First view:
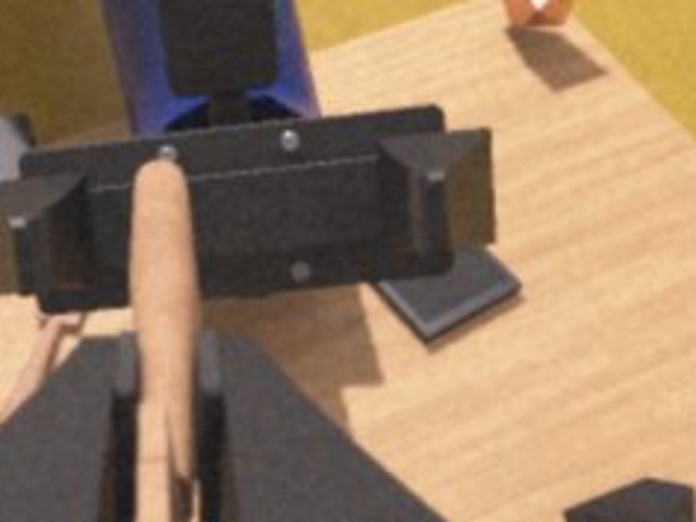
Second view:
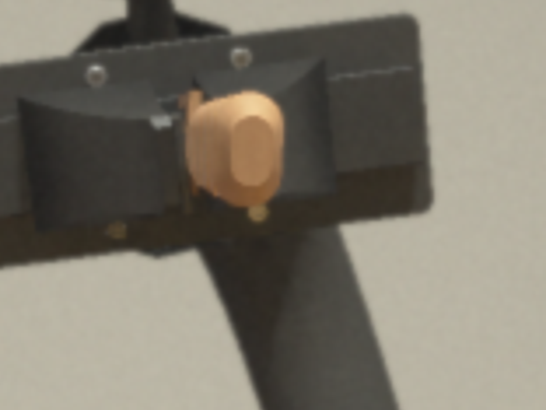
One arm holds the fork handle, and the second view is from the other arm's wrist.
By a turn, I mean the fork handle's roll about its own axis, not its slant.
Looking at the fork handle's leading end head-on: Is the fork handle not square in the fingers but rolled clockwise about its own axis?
yes
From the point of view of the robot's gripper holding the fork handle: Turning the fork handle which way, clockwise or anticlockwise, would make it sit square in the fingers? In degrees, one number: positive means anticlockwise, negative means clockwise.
-9
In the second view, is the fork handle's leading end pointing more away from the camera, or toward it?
toward
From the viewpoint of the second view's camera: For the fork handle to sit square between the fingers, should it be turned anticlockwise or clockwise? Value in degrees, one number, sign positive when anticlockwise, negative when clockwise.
+9
